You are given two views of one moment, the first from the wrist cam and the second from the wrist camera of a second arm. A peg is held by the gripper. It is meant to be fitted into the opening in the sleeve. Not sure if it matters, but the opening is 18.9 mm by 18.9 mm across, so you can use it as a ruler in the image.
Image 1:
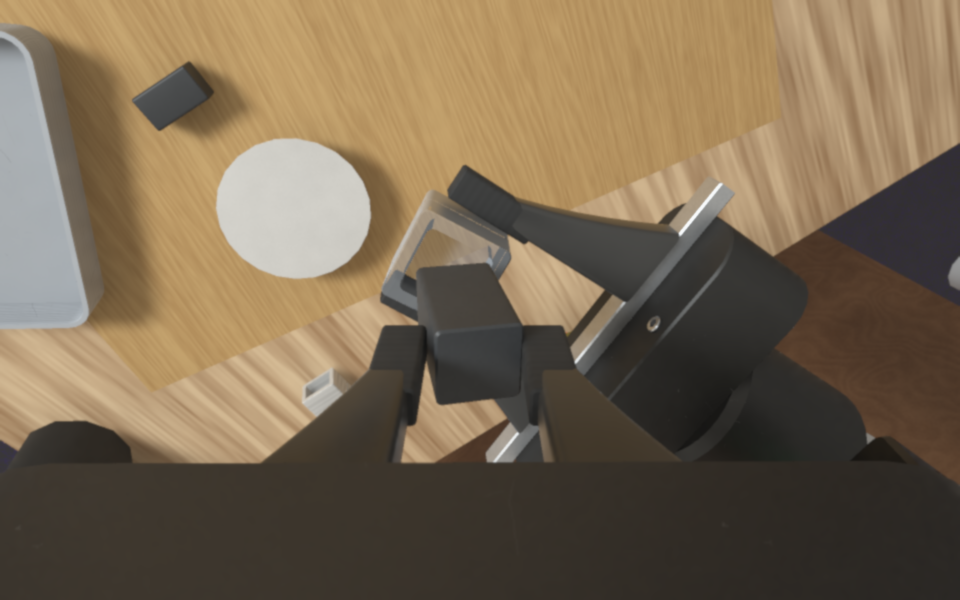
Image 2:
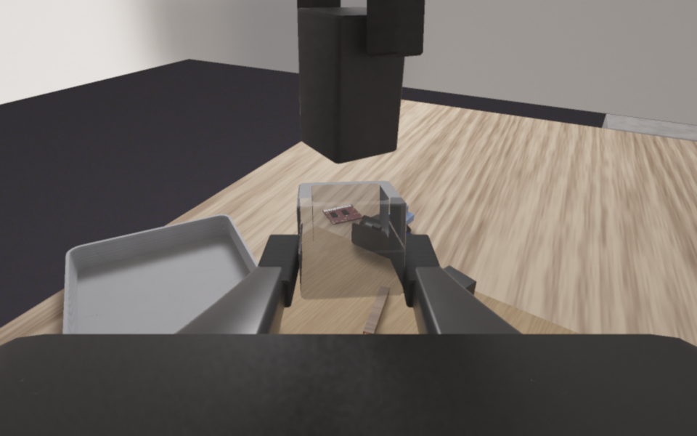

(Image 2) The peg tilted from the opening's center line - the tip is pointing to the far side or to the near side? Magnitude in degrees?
Far side, 13°
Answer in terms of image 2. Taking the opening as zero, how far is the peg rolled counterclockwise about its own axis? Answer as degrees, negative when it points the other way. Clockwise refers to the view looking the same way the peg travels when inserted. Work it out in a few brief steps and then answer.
Across its tip, its midline runs from (318, 152) to (375, 140)
Matched to the opening, that would run from (313, 146) to (381, 146)
So it's rolled about 28° counterclockwise
So: 28
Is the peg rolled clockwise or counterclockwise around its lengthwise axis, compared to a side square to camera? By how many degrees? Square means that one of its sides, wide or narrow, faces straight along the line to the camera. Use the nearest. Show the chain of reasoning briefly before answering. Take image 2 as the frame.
Across its tip, its midline runs from (318, 152) to (375, 140)
Square to the camera, that would run from (313, 145) to (382, 147)
So it's rolled about 34° counterclockwise
So: Counterclockwise, 34°
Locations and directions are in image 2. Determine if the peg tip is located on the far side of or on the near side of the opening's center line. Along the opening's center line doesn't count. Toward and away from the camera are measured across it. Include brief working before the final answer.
Image 2: tip at (347, 146), opening at (348, 192)
Image 1: tip at (453, 297), opening at (445, 274)
Let g be the gap along the axis, d the offset away from image 2's camera, and s the offset to the right in image 2
s ≈ 0.0 mm
In image 2 it looks 11.2 mm out along the axis: 0.97 g + 0.24 d = 11.2
In image 1 it looks 2.6 mm across the axis (right is positive): -0.91 d + 0.42 s = 2.6
Solving: g = 12.3 mm, d = -2.9 mm
So: Near side
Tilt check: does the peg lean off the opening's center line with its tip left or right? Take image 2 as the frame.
Left
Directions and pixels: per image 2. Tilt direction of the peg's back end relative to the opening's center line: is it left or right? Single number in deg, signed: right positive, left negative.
2
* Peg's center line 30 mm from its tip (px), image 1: (479, 366)
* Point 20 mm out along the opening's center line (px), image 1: (441, 304)
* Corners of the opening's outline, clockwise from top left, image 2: (311, 185), (378, 183), (390, 200), (311, 202)
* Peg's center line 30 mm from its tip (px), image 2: (351, 11)
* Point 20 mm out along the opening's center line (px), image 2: (347, 113)
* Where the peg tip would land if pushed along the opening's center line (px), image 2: (348, 194)
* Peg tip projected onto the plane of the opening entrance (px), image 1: (455, 279)
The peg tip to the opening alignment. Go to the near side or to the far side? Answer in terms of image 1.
Near side
